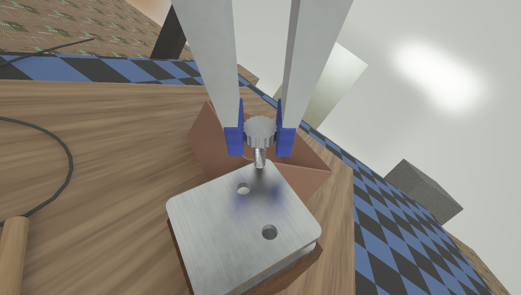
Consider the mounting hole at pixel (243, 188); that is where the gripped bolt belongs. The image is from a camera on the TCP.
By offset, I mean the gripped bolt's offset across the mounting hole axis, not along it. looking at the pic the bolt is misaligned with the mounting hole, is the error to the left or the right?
to the right

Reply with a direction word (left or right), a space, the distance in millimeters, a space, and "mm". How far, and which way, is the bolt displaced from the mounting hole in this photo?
right 10.6 mm

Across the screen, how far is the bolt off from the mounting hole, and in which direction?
10.6 mm to the right

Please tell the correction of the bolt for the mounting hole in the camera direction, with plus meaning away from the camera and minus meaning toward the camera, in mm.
-16.3 mm

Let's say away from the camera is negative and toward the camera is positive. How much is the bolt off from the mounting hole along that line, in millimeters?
-16.3 mm

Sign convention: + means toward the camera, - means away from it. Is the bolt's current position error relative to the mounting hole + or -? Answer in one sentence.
The error is -.
